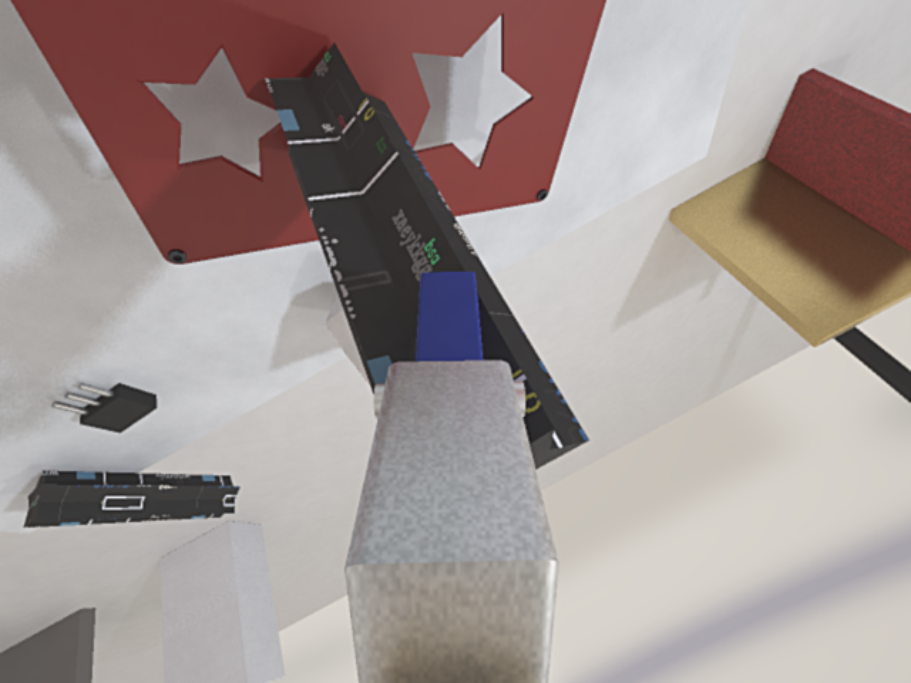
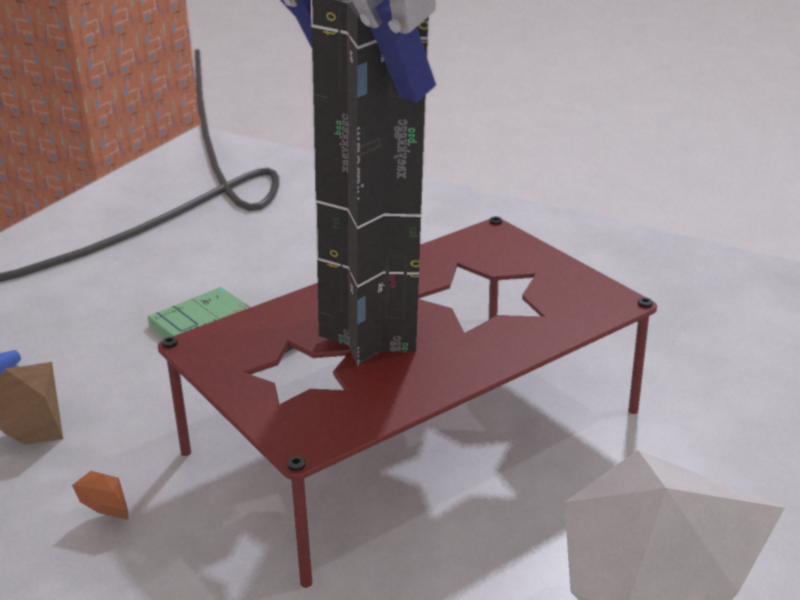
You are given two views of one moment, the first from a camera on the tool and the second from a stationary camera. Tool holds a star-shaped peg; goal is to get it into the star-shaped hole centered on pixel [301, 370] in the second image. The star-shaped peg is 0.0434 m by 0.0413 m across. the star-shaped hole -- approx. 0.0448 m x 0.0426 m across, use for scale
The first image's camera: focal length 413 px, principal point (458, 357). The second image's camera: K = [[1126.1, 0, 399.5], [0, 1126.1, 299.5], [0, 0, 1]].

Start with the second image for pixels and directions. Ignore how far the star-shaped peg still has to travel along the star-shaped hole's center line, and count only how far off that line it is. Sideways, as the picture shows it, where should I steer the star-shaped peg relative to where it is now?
Further left
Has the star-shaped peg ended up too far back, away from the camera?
Yes
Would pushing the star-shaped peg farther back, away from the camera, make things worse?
Yes
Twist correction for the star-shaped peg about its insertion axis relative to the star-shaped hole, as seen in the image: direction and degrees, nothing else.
clockwise 4°
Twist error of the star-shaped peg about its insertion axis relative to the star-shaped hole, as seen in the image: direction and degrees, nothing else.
counterclockwise 4°
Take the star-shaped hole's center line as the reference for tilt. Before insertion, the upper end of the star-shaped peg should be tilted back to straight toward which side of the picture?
Left
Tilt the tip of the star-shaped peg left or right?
Right
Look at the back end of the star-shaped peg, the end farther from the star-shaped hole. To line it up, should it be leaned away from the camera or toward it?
Away
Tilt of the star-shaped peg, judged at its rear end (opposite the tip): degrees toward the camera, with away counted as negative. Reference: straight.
3°
